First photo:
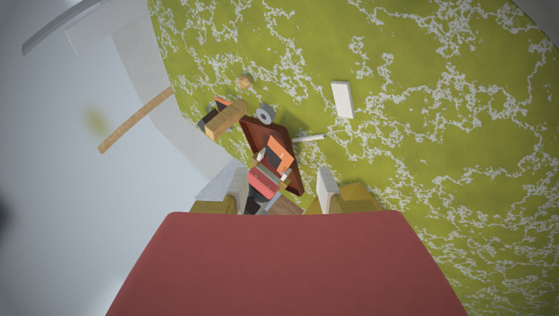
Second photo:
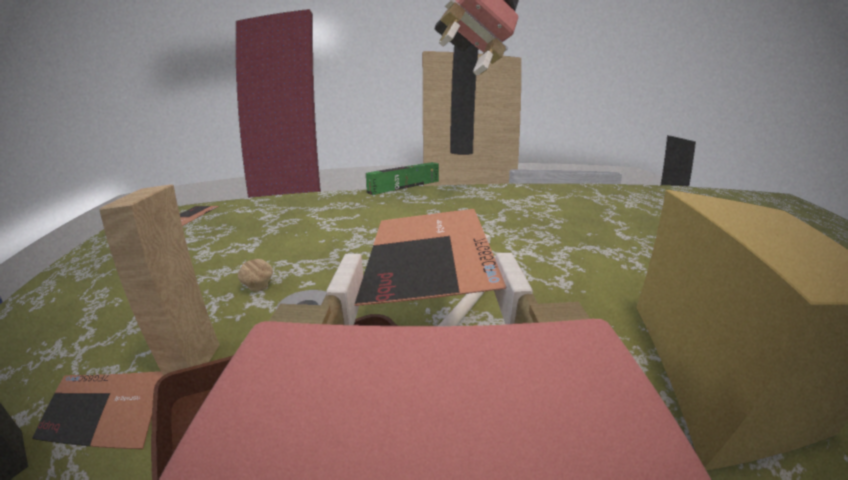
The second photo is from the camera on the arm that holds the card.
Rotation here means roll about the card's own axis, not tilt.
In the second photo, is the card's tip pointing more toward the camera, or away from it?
away

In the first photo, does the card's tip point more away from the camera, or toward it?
toward

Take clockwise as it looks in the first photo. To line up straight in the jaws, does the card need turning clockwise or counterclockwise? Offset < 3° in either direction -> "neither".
counterclockwise
